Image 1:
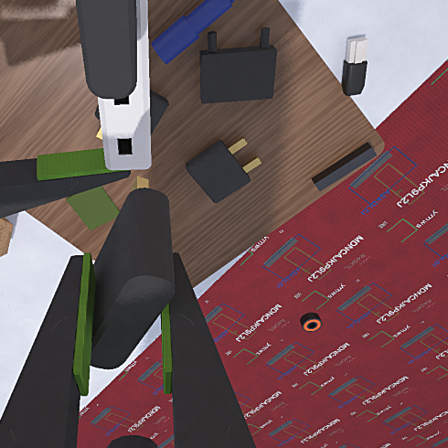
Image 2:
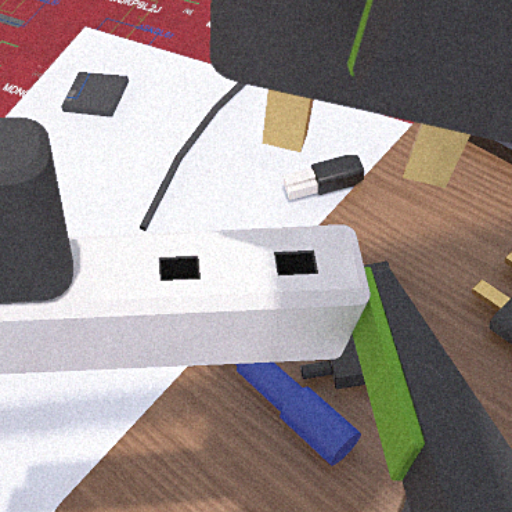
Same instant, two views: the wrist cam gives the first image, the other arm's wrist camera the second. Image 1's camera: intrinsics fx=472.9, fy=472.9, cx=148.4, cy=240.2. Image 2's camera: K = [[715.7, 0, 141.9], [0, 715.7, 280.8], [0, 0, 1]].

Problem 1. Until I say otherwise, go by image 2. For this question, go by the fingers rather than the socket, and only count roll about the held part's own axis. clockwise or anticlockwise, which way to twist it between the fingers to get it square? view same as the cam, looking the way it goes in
anticlockwise
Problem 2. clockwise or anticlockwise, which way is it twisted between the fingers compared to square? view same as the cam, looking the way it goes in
clockwise
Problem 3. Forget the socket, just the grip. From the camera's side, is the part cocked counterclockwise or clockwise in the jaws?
clockwise
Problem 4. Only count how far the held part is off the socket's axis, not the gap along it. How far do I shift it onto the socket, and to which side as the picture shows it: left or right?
14.3 mm to the left
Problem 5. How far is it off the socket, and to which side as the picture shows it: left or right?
14.3 mm to the right
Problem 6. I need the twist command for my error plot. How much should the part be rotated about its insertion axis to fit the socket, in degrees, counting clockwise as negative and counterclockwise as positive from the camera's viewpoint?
23.8°
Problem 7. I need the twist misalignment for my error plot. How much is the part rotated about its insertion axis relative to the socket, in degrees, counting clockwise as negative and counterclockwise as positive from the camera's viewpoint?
-23.8°
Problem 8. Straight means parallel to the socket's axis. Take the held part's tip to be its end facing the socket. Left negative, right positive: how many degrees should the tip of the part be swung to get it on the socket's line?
-2.3°
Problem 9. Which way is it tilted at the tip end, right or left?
right
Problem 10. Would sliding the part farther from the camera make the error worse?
Yes
